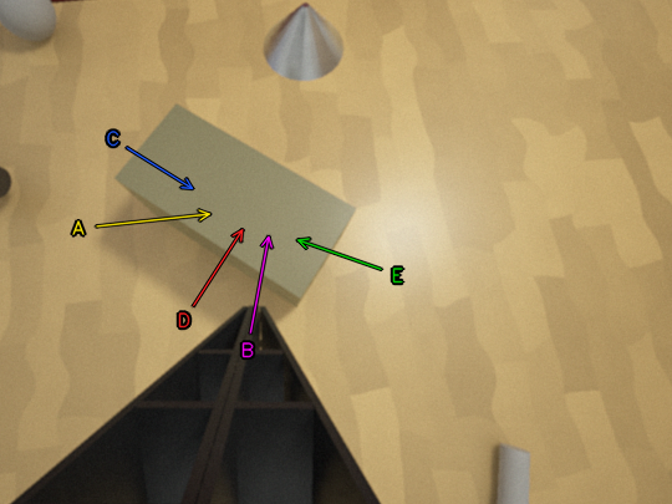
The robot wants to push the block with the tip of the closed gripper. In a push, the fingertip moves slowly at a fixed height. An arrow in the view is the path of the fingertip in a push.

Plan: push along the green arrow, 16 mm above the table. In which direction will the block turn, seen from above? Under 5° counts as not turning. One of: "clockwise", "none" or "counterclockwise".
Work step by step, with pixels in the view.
The push goes from [381, 269] to [298, 240].
In the view, it goes mostly left.
The center of mass is at [240, 213]. Projected to the push's height, it's at [244, 221].
The push's line passes through the center of mass.
Pushing left, through the center of mass, slides it with almost no turn.
Answer: none
